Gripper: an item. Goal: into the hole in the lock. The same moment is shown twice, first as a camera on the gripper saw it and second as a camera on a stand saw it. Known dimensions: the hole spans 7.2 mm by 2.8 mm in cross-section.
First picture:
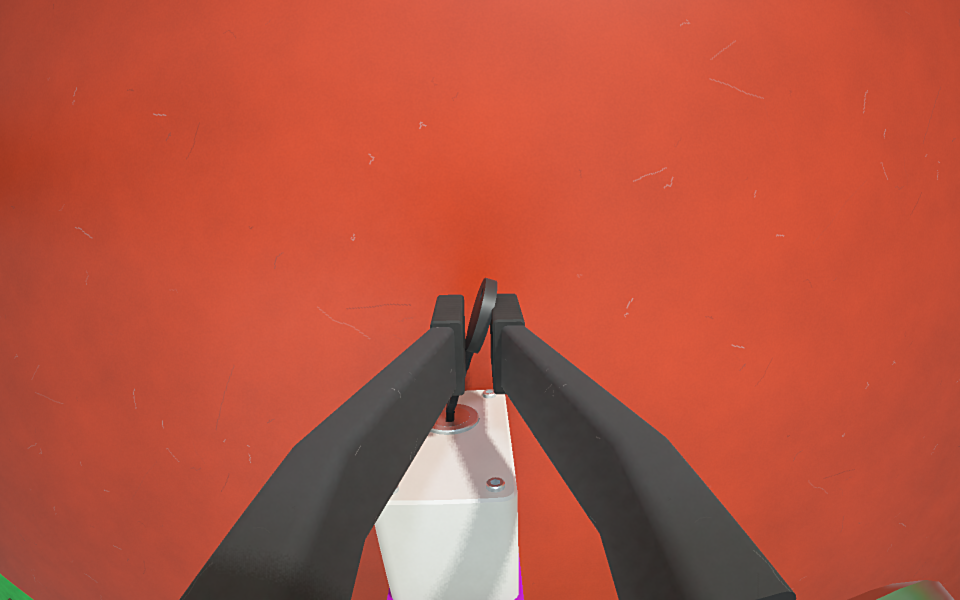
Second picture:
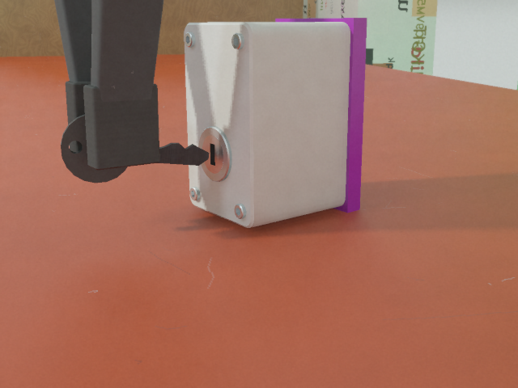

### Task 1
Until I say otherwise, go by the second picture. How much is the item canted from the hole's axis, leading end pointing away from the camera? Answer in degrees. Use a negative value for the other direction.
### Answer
-17
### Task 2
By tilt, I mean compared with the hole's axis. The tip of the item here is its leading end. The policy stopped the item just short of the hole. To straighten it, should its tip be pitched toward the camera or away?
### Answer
Its tip should be pitched away from the camera.
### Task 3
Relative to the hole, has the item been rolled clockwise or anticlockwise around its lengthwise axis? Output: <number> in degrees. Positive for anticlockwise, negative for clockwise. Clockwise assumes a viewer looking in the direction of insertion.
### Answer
0
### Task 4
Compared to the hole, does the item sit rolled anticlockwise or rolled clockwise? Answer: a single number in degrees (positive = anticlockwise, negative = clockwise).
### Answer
0
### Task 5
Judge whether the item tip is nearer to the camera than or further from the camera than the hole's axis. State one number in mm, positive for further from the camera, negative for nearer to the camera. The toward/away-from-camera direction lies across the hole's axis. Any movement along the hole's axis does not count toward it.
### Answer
-0.1
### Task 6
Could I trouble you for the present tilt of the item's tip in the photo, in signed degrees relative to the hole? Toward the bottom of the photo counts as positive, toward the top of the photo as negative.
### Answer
+12°
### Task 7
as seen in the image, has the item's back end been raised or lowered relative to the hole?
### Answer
it's been raised.
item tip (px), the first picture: (449, 411)
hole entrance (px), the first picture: (450, 416)
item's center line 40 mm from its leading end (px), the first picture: (485, 301)
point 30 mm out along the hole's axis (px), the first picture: (442, 328)
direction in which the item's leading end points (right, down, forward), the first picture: [-0.28, 0.88, 0.38]
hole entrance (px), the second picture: (212, 154)
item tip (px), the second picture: (207, 155)
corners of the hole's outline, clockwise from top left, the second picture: (210, 143), (214, 144), (215, 165), (210, 164)
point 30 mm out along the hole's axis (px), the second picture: (129, 166)
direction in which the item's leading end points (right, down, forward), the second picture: [0.94, 0.05, 0.33]
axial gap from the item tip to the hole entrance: 1.9 mm
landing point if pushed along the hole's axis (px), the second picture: (212, 154)
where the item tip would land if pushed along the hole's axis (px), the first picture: (449, 416)
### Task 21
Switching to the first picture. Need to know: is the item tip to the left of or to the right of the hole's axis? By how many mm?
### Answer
left, 0.1 mm
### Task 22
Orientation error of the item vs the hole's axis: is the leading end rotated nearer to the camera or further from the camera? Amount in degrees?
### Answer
further, 10°
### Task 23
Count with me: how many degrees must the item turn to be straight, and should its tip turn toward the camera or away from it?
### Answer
10 degrees, toward the camera.
